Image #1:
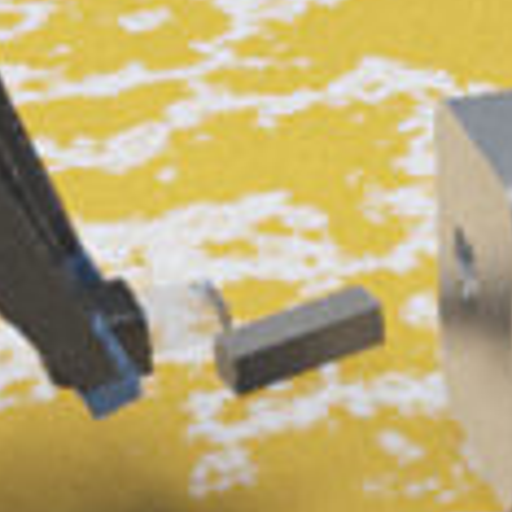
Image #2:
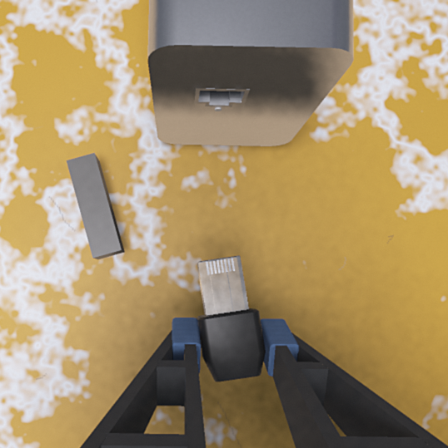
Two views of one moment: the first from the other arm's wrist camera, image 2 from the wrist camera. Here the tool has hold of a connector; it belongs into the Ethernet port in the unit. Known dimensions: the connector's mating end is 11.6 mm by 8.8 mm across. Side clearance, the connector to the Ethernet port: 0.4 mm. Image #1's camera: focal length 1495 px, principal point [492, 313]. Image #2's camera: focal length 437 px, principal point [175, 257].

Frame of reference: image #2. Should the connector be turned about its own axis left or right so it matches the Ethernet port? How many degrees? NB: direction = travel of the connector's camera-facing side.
0°

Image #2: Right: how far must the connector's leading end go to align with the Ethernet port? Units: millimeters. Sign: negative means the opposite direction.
0

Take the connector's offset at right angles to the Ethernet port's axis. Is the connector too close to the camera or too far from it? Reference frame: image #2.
Too far

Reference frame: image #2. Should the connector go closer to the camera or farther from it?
Closer

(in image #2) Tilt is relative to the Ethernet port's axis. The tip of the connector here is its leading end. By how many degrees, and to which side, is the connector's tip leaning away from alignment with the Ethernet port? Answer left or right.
10 degrees, left

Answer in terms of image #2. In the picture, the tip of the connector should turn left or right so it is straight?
right
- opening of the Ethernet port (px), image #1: [464, 255]
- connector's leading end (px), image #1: [220, 305]
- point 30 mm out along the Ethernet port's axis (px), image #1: [307, 282]
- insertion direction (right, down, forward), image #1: [0.95, -0.17, 0.26]
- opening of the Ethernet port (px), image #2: [220, 96]
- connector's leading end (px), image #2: [217, 259]
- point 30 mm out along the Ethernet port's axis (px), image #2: [219, 201]
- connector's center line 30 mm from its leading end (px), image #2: [234, 367]
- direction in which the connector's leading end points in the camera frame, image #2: [-0.14, -0.99, 0.09]
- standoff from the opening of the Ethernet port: 46 mm
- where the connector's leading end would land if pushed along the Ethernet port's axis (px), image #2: [220, 99]
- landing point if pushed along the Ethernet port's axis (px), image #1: [465, 264]

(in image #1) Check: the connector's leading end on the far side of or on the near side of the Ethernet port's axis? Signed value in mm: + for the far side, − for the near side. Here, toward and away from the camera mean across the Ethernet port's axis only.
1

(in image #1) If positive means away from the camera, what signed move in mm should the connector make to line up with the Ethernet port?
-1 mm
